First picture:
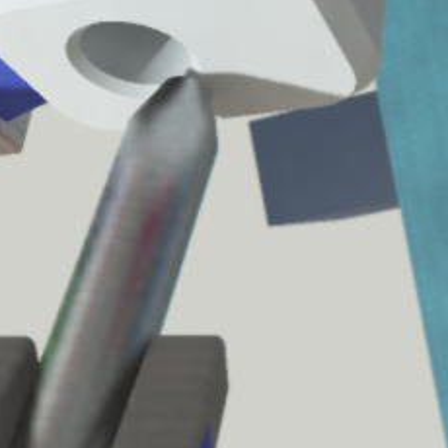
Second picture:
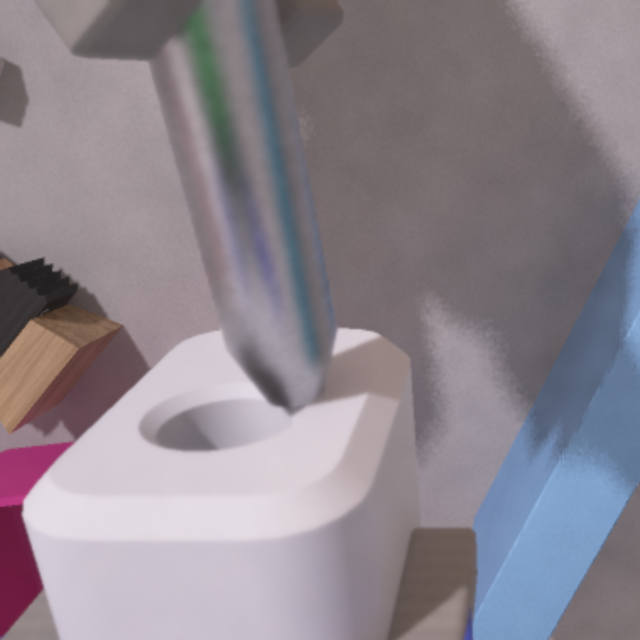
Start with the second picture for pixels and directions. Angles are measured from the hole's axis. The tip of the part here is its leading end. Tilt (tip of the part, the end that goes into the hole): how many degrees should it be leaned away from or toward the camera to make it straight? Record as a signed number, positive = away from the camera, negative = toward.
-5°
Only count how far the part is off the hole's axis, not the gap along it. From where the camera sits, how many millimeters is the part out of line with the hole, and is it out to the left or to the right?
6 mm, to the right
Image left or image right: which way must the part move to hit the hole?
Image left
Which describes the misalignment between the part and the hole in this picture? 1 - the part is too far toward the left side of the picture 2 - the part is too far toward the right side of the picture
2
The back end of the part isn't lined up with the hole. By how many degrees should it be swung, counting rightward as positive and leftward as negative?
+5°
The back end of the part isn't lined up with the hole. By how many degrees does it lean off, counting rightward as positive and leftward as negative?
-5°
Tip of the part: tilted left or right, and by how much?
Right by 5°
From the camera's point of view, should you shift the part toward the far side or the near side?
The near side
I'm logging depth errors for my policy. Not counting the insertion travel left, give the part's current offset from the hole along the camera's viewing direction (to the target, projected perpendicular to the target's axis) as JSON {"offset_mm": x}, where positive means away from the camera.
{"offset_mm": 2}
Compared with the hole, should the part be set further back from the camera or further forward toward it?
Further forward
